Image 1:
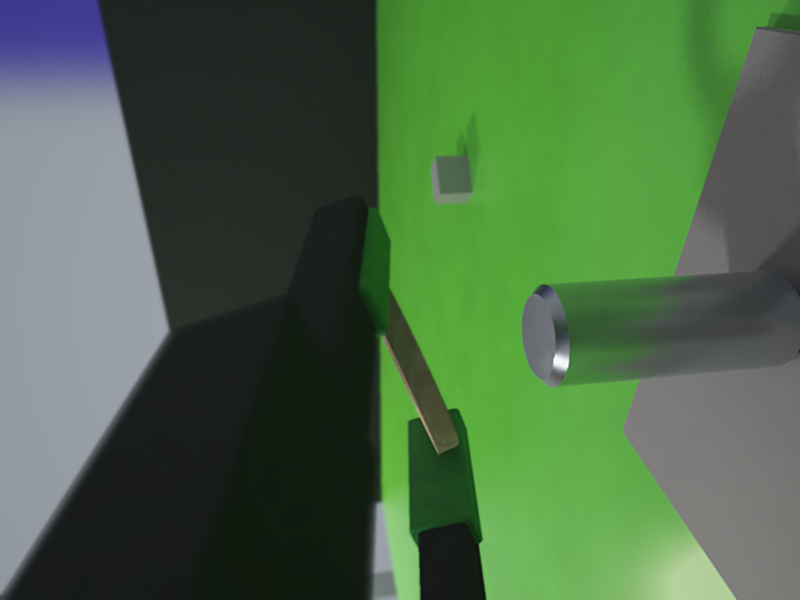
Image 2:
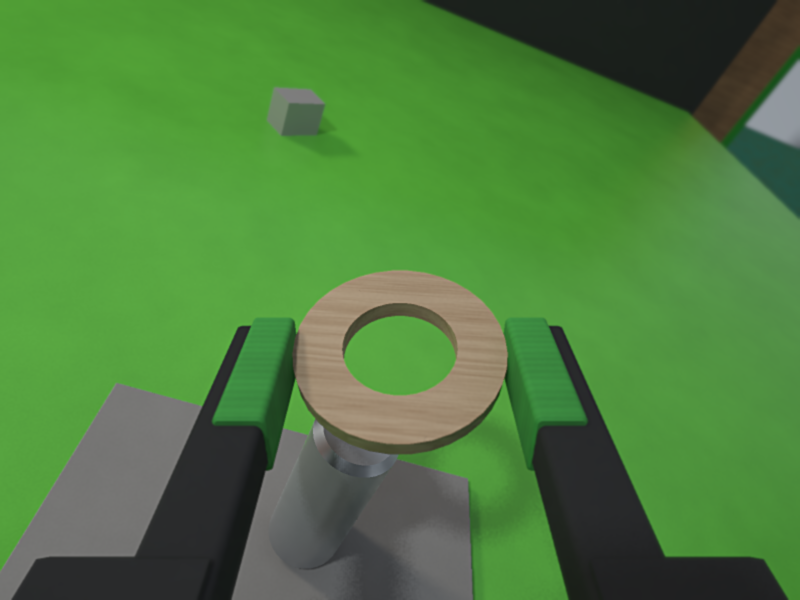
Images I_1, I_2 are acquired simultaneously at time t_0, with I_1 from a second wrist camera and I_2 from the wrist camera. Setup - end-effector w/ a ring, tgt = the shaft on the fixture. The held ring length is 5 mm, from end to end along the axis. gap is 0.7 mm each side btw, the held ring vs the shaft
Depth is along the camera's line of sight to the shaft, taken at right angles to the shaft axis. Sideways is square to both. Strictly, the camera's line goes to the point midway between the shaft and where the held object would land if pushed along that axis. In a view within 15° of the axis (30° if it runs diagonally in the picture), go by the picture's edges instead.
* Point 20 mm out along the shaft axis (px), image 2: [387, 381]
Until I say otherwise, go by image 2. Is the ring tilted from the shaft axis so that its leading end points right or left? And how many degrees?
16.4 degrees right
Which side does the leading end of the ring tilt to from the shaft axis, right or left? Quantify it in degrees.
16.4 degrees right
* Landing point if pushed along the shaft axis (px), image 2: [360, 431]
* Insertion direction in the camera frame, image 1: [0.99, -0.06, 0.14]
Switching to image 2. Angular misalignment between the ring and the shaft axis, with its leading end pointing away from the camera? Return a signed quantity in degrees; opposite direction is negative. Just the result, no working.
14.4
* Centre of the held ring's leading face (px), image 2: [400, 358]
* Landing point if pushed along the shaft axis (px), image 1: [537, 336]
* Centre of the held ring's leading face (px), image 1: [411, 345]
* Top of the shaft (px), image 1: [537, 336]
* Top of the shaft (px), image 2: [360, 431]
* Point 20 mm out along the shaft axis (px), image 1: [448, 343]
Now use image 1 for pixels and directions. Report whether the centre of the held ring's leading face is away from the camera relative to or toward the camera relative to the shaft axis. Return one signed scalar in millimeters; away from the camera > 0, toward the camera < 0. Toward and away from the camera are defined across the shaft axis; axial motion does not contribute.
0.0
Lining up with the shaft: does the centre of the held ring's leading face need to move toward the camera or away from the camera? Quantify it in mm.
0.0 mm
